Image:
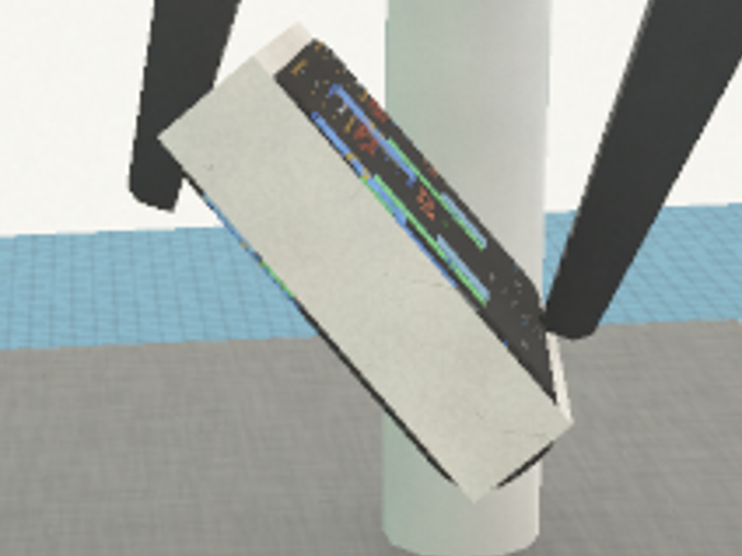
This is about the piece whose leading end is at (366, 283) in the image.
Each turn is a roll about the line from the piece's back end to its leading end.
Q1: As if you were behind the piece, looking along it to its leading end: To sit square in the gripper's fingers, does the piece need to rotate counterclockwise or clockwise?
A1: Clockwise
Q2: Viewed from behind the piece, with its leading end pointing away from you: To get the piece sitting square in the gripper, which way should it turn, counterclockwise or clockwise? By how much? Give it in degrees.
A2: Clockwise, 32°
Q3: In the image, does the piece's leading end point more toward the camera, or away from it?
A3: Toward
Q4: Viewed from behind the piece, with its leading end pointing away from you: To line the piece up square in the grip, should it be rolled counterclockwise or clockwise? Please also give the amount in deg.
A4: Clockwise, 32°
